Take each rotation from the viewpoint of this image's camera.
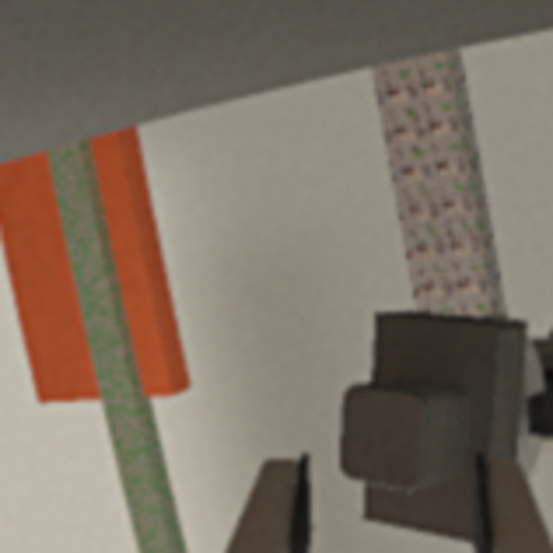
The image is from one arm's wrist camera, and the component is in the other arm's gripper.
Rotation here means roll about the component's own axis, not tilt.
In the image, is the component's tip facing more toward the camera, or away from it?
Toward
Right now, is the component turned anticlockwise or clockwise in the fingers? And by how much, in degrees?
Clockwise, 9.9°
